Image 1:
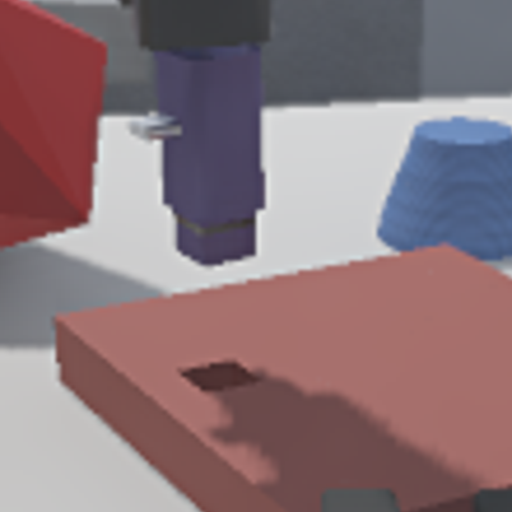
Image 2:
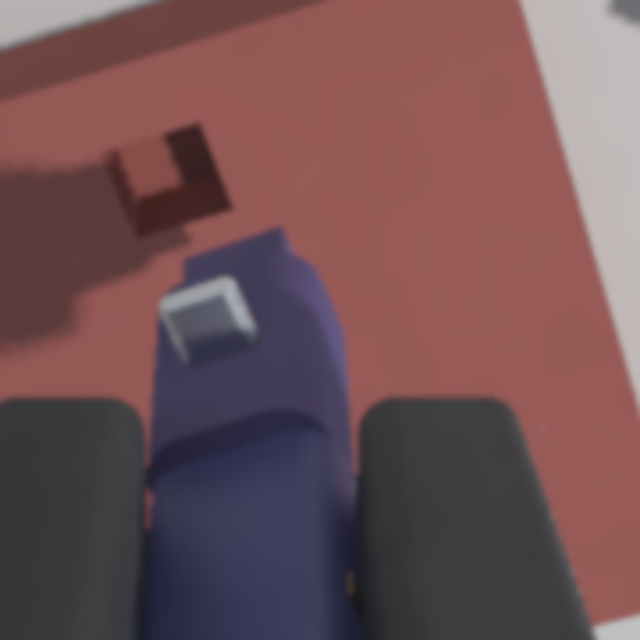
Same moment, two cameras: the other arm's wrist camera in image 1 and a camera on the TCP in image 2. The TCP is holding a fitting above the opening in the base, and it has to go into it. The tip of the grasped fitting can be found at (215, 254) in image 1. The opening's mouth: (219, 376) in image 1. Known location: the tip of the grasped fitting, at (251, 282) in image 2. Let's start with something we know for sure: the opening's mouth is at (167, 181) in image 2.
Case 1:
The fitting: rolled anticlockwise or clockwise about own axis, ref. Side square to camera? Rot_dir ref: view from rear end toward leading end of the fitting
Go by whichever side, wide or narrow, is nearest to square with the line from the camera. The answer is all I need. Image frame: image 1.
anticlockwise
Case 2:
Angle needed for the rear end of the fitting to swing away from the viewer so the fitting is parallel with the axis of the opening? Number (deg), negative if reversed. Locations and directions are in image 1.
1.0
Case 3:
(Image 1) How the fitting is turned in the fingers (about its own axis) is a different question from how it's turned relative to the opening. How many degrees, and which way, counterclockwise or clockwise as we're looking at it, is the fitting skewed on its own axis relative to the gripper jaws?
21.1 degrees counterclockwise
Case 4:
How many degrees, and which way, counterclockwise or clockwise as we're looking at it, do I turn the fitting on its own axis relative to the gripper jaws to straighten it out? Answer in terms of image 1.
21.1 degrees clockwise
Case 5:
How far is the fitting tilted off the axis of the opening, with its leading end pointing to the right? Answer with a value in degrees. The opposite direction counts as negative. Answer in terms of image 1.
1.5
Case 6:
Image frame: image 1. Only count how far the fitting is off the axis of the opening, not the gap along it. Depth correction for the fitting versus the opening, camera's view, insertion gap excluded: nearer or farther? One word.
nearer
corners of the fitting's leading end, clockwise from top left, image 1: (175, 252), (226, 240), (256, 257), (204, 269)
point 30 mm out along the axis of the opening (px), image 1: (215, 134)
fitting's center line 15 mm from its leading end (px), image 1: (210, 133)
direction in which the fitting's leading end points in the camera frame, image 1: [0.02, 0.86, 0.50]
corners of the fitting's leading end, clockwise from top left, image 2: (183, 256), (281, 222), (318, 307), (222, 339)
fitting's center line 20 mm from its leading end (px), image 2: (251, 443)
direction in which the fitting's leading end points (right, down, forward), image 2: [0.00, -0.50, 0.87]
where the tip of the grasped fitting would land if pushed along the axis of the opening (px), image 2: (249, 188)
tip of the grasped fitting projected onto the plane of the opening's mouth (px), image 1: (217, 357)
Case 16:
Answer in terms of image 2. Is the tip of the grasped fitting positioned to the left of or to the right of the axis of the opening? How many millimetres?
6.2 mm right
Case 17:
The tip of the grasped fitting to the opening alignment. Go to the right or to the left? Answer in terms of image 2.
left
